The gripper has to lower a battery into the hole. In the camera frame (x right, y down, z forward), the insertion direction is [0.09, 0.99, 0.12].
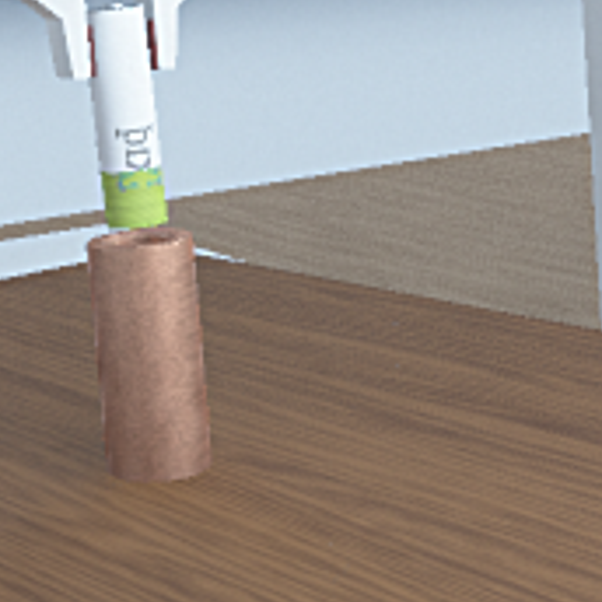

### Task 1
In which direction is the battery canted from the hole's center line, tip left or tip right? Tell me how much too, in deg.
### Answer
right, 1.5 degrees
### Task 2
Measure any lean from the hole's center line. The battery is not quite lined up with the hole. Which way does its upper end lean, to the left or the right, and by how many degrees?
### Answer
To the left, 1.5°
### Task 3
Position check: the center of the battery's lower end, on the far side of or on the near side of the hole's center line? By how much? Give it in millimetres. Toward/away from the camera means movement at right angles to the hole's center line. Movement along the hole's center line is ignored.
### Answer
Hard to tell from this view: probably between 20.0 mm to the near side and 5.0 mm to the far side. I'd look again from closer, or from another side.
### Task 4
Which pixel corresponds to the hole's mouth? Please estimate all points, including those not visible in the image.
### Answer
[139, 237]
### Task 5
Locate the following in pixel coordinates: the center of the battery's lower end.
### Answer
[137, 223]
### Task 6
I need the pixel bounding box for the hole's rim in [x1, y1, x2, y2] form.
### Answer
[106, 231, 171, 244]
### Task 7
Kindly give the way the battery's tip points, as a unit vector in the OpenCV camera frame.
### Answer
[0.12, 0.99, 0.12]
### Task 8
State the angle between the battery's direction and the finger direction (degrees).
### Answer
1.9 degrees
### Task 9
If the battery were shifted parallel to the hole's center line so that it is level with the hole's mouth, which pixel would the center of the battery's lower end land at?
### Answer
[138, 241]
